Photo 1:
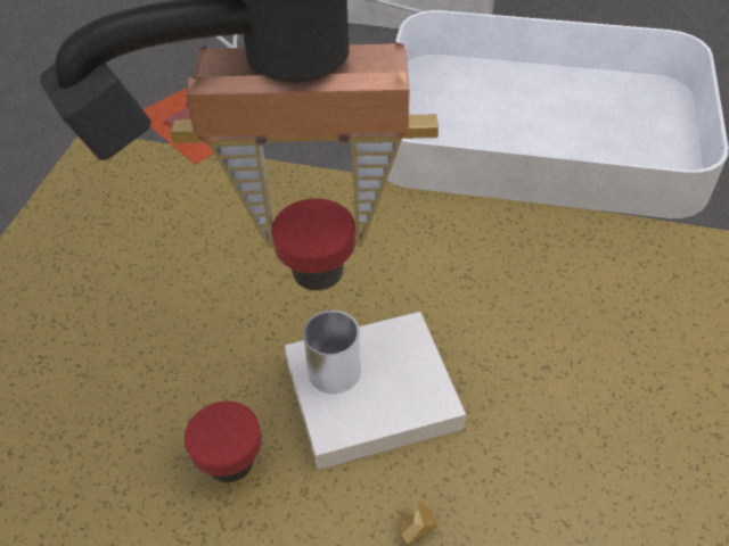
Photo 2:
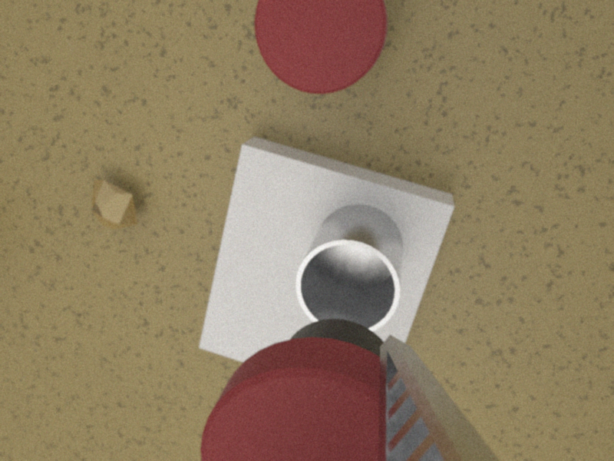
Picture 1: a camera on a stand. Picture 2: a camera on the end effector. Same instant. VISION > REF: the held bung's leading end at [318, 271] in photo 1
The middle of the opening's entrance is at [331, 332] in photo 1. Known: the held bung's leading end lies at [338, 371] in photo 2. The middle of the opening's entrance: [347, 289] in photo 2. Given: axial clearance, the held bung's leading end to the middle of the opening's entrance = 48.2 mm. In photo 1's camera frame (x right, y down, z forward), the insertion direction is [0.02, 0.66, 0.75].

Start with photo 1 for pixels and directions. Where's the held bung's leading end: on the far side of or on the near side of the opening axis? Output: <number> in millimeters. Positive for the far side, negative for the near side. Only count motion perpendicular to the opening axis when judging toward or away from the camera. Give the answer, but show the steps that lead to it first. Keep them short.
Photo 1: leading end at [318, 271], opening at [331, 332]
Photo 2: leading end at [338, 371], opening at [347, 289]
Let g be the gap along the axis, d the offset away from photo 1's camera, and s the offset to the right in photo 1
s ≈ -4.0 mm
In photo 1 it looks 30.7 mm out along the axis: 0.6 g + 0.8 d + 0.01 s = 30.7
In photo 2 it looks 2.9 mm across the axis (right is positive): 0.98 d - 0.21 s = 2.9
Solving: g = 48.4 mm, d = 2.1 mm
Final answer: 2.1
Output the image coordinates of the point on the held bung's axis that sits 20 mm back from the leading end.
[315, 243]
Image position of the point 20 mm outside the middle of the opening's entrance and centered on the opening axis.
[329, 309]
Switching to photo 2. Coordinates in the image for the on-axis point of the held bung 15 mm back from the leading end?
[327, 412]
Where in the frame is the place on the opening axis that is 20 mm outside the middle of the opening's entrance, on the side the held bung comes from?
[338, 320]
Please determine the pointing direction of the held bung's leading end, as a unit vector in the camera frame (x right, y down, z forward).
[0.19, -0.31, 0.93]
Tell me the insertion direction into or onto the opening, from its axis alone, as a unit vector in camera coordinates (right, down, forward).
[0.18, -0.32, 0.93]
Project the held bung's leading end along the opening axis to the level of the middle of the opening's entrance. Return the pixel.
[359, 281]
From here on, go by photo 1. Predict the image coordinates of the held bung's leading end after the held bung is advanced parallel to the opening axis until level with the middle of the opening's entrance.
[323, 330]
